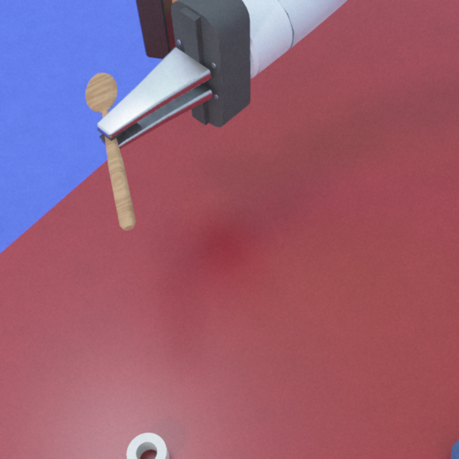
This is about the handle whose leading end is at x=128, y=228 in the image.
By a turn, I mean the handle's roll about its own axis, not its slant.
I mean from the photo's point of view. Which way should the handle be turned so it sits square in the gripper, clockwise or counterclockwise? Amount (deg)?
17 degrees clockwise
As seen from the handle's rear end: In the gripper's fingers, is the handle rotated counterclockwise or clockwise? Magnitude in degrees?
17 degrees clockwise
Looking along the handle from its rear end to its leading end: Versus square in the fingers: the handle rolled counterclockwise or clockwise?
clockwise
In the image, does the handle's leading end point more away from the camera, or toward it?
toward
